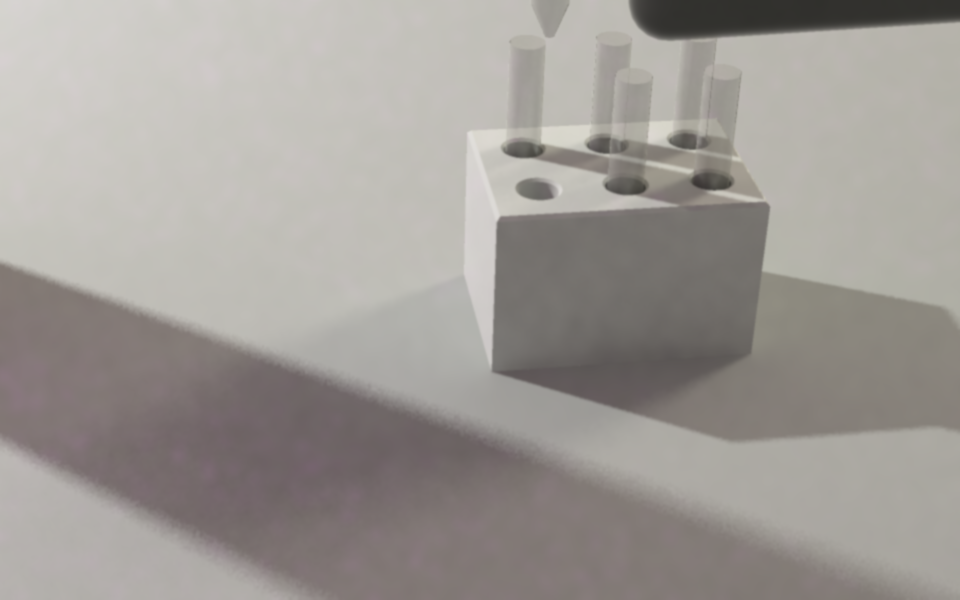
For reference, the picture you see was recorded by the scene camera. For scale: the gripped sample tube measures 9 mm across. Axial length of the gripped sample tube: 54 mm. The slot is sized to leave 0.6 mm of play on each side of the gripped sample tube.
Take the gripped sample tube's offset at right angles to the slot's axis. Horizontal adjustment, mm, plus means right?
-1 mm
